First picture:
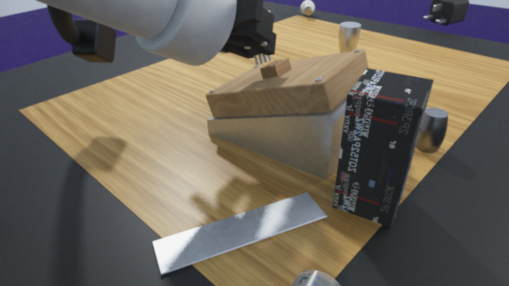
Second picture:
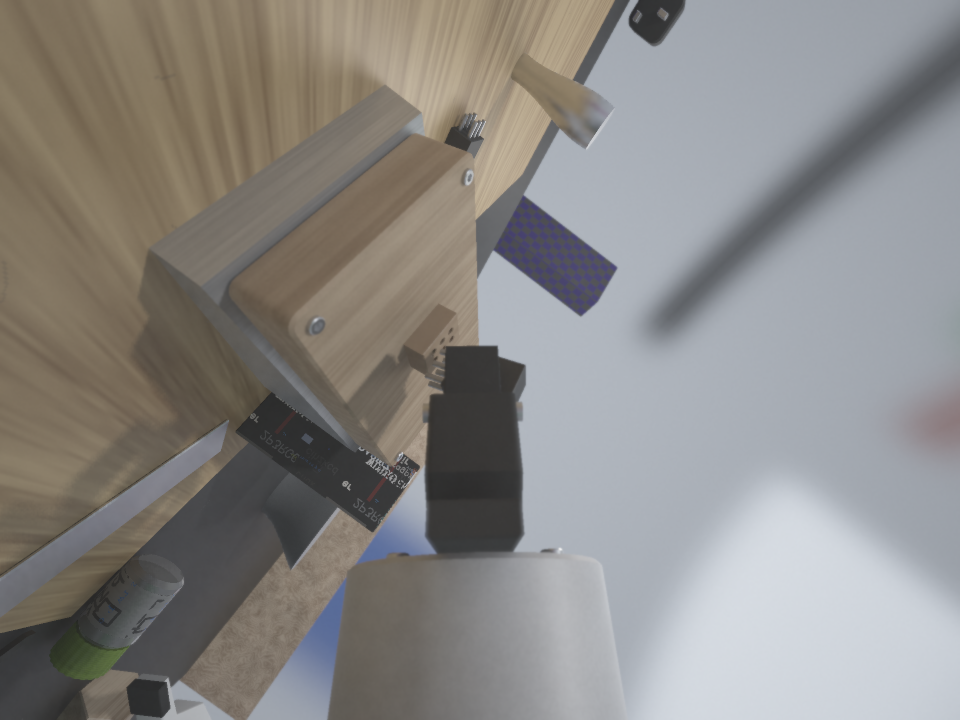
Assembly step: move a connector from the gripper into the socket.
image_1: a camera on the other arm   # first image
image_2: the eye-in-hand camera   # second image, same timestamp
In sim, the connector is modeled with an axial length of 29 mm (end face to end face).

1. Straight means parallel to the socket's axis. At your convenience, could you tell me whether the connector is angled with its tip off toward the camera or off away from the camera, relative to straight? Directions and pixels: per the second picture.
Away
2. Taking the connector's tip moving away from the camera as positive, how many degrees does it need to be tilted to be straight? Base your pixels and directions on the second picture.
-3°
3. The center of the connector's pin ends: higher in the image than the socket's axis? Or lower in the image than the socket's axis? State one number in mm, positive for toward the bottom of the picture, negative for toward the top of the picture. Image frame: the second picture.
7.8
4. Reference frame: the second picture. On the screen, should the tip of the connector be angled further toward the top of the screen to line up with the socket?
Yes
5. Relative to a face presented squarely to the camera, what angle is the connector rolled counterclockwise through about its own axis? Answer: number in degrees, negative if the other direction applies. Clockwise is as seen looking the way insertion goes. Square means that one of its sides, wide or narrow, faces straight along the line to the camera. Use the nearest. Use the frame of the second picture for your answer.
-28
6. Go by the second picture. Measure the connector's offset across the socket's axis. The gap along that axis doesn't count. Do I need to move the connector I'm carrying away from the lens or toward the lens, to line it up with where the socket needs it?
I need to move it away from the lens.
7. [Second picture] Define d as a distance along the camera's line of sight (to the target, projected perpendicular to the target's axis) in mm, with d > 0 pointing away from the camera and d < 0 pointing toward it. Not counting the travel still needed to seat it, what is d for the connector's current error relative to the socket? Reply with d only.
-5.8
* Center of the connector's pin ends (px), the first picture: [264, 62]
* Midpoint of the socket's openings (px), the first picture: [274, 63]
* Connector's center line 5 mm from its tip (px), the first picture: [262, 56]
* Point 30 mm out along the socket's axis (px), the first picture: [263, 25]
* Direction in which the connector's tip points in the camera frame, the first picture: [0.30, 0.94, 0.19]
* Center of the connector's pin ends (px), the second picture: [435, 367]
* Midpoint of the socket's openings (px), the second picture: [443, 345]
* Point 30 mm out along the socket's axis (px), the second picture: [517, 386]
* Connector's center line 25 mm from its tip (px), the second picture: [504, 390]
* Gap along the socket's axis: 3.7 mm
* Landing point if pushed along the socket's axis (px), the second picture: [426, 362]
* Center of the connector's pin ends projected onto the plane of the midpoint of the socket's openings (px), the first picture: [265, 67]
